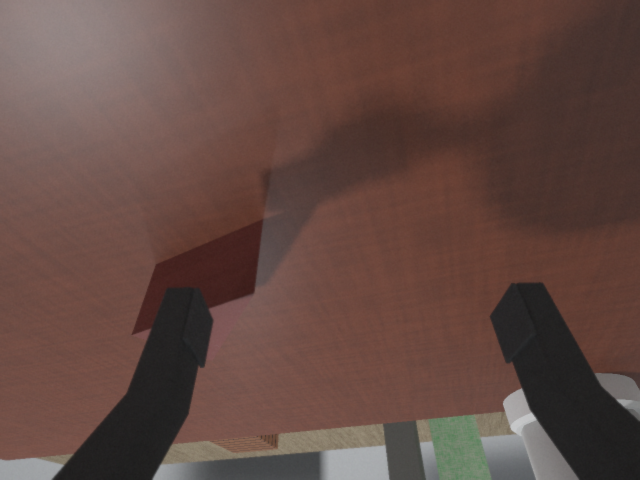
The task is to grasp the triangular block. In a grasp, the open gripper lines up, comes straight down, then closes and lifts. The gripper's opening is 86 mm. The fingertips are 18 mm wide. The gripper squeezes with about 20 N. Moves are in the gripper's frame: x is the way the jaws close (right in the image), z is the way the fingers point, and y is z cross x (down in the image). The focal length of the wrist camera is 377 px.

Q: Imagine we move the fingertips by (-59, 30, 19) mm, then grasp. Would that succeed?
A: Yes

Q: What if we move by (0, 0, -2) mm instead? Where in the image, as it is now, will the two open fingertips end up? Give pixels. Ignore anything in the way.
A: (205, 311) and (501, 307)
